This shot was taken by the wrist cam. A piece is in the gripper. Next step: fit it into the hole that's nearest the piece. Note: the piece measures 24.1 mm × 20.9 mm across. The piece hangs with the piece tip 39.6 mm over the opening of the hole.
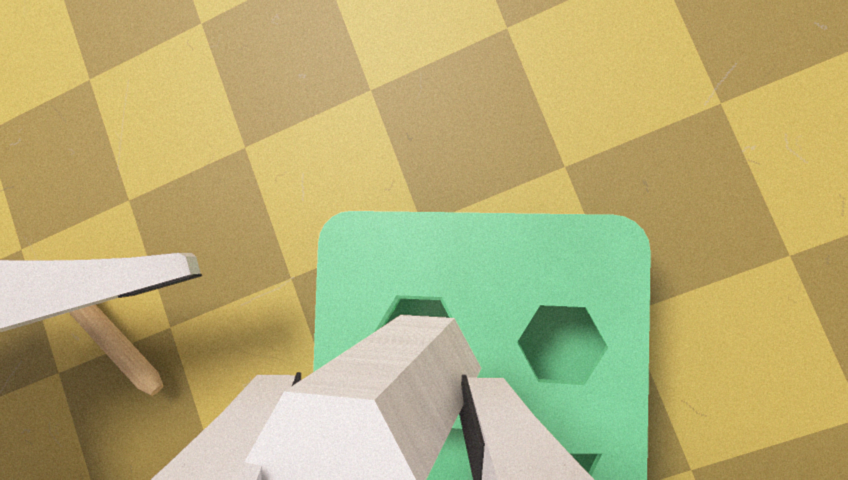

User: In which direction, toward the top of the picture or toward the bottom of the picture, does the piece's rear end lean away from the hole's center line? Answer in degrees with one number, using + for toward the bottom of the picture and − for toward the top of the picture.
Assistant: 5
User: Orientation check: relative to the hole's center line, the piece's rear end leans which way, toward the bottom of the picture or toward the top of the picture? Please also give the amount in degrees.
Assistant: Down, 5°
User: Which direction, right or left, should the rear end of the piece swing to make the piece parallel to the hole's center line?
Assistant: Right
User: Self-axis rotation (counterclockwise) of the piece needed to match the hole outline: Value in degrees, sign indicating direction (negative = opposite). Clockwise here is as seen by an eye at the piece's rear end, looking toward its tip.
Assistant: 0
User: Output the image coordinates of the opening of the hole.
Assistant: (417, 336)
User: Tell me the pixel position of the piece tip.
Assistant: (426, 363)
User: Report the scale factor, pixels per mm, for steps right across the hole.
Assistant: 3.3
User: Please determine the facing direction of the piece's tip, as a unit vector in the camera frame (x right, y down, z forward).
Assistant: [0.23, -0.05, 0.97]
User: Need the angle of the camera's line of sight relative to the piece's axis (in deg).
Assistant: 20°
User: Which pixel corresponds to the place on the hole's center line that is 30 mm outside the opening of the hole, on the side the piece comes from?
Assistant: (392, 353)
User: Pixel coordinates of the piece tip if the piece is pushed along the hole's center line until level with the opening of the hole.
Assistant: (452, 338)
